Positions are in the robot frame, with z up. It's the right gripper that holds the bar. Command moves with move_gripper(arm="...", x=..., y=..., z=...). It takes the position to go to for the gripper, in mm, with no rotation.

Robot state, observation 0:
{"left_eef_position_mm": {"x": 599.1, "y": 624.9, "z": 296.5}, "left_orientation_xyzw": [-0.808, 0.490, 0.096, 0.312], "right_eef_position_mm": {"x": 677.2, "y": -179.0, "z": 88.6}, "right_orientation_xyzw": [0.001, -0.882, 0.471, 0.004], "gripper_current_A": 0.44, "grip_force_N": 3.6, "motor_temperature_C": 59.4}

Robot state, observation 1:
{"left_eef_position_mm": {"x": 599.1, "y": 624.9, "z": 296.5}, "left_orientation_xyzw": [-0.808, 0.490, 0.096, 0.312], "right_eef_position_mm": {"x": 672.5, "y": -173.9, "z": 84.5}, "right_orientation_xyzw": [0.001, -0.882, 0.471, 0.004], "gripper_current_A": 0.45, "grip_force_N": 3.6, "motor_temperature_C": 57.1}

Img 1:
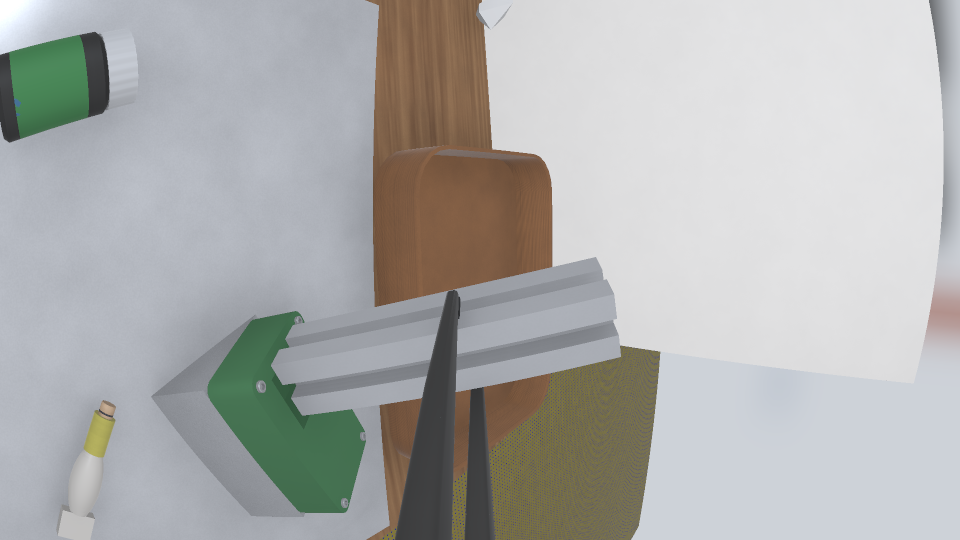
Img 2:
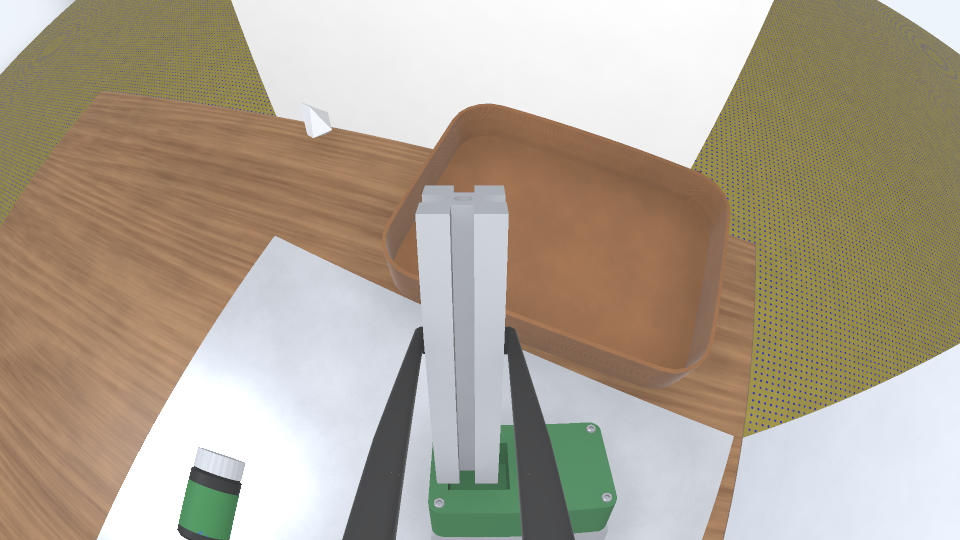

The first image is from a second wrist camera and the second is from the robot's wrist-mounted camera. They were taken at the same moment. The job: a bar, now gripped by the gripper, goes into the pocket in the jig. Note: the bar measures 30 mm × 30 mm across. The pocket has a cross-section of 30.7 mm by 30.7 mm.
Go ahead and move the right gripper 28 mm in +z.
move_gripper(arm="right", x=672.5, y=-173.9, z=112.5)

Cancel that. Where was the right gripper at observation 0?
{"x": 677.2, "y": -179.0, "z": 88.6}

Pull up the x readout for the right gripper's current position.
672.5
